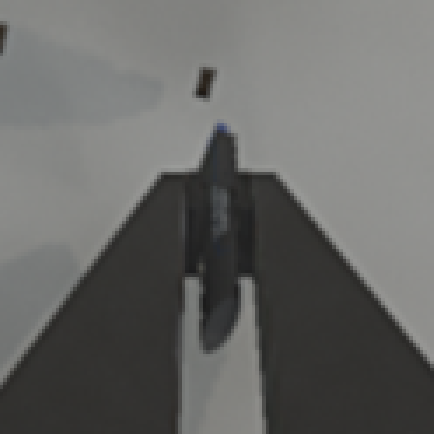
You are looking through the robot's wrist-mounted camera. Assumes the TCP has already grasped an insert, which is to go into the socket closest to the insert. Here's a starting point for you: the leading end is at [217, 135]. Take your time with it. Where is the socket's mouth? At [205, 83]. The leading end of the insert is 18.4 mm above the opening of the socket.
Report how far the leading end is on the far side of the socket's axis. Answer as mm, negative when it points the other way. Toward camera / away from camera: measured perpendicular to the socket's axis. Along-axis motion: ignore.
4.4
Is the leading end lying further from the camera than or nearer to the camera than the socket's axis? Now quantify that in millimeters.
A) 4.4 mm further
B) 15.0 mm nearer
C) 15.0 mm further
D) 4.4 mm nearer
A
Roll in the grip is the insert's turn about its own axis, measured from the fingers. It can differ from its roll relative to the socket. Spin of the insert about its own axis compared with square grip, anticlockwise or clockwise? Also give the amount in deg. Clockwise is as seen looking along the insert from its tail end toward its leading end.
Can't tell exactly from this view: somewhere between 47 deg clockwise and 17 deg clockwise. I'd look again from closer, or from another side.
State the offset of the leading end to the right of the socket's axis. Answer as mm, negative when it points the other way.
0.8
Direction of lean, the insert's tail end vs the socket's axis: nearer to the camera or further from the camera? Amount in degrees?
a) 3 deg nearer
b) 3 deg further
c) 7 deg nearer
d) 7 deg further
d
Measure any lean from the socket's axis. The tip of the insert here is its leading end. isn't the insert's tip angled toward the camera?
yes
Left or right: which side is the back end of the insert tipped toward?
Left
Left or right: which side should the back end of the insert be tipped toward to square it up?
Right
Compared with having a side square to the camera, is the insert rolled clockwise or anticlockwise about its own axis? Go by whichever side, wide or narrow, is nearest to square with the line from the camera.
Clockwise
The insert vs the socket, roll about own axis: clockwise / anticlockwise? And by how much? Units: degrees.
Can't tell exactly from this view: probably between 13 deg clockwise and 17 deg anticlockwise. I'd look again from closer, or from another side.
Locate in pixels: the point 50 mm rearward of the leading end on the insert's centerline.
[220, 296]
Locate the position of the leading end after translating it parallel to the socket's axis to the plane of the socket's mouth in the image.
[212, 103]
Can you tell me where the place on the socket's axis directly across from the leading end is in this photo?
[209, 113]
